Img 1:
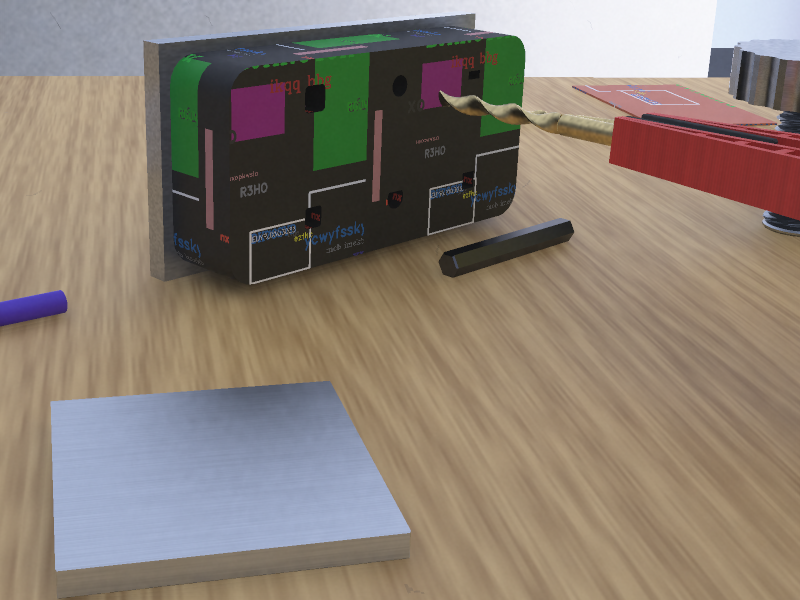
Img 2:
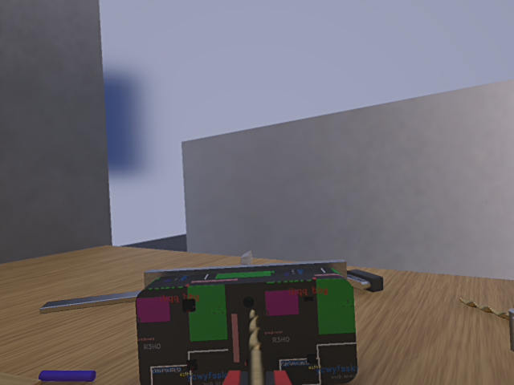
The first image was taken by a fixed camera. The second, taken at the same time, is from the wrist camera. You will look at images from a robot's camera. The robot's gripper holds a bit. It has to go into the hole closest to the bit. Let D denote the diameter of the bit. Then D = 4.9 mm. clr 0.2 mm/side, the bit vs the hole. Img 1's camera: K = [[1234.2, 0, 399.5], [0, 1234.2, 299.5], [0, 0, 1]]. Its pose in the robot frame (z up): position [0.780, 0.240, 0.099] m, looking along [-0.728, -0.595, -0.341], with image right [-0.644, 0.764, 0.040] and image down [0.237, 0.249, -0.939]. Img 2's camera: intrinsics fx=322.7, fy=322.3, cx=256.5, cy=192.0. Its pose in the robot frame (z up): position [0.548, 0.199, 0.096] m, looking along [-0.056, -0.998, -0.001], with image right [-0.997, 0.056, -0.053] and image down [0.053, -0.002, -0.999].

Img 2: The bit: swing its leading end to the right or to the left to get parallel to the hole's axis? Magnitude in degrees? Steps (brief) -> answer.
Leading end at (254, 314)
50 mm back along its center line: (256, 381)
If it were straight, that would be at (253, 381)
The difference has a component of 3.0 px to the right
At about 3.5 px/mm, that's 3.0 / 3.5 = 0.9 mm
Its rear end leans asin(0.9 / 50) = 1° that way, so its leading end points to the left
Answer: 1° right
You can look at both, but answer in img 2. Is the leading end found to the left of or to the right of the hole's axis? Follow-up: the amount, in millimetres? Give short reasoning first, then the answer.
Leading end at (254, 314), hole at (248, 302)
Gap along the axis ≈ 11.6 mm
Pushed straight in, it lands at (254, 305)
Its miss has a component of 6.4 px to the right
Scale that way ≈ 2.1 px/mm
Offset = 6.4 / 2.1 = 3.0 mm
Answer: 3.0 mm right
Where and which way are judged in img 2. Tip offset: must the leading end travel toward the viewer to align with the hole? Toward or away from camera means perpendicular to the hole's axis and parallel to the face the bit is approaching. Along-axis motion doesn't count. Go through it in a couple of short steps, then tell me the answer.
Img 2: leading end at (254, 314), hole at (248, 302)
Img 1: leading end at (442, 98), hole at (399, 85)
Let g be the gap along the axis, d the offset away from img 2's camera, and s the offset to the right in img 2
s ≈ 3.0 mm
In img 2 it looks 5.0 mm out along the axis: 0.32 g + 0.95 d - 0.03 s = 5.0
In img 1 it looks 10.7 mm out along the axis: 0.74 g + 0.09 d + 0.66 s = 10.7
Solving: g = 11.6 mm, d = 1.4 mm
Answer: yes
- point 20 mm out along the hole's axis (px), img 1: (461, 98)
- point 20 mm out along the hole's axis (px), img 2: (247, 318)
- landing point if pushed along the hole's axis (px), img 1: (407, 91)
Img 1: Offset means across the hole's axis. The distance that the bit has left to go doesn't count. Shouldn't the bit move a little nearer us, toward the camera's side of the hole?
Yes
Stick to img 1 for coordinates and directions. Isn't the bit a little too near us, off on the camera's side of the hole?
No
